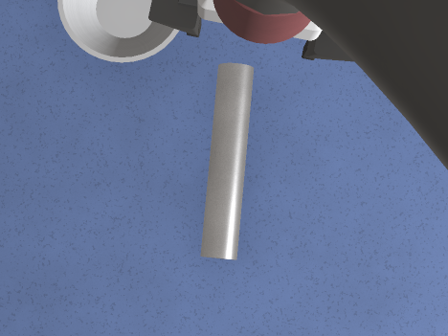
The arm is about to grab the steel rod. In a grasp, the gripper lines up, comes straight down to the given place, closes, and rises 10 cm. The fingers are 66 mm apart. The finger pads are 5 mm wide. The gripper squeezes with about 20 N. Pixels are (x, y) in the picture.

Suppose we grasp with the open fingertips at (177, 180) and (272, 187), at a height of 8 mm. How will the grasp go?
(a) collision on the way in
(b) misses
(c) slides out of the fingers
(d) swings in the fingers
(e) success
e
